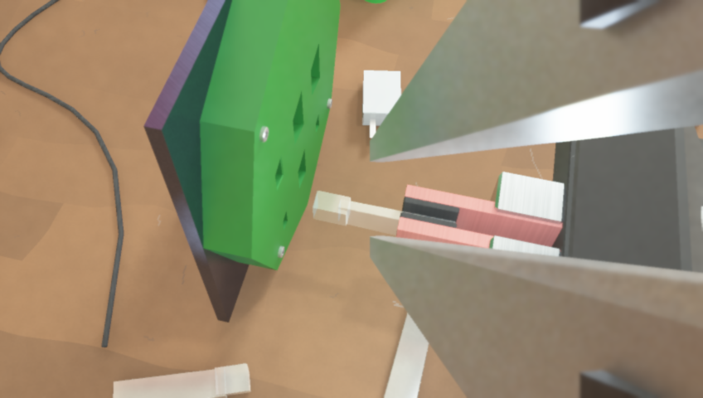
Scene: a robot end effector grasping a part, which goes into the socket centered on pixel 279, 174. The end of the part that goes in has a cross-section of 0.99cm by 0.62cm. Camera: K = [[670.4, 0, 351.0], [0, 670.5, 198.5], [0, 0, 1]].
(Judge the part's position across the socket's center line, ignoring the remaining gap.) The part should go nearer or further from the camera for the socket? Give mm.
Nearer, 10.7 mm.
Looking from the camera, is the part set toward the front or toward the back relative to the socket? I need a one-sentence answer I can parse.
It is set toward the back.
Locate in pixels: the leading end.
(315, 205)
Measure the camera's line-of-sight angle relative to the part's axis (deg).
80
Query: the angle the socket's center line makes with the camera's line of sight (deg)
77
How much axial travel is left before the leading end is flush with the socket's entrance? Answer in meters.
0.0120 m
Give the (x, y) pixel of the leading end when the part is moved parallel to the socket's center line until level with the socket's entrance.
(281, 198)
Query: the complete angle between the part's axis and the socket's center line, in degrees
1
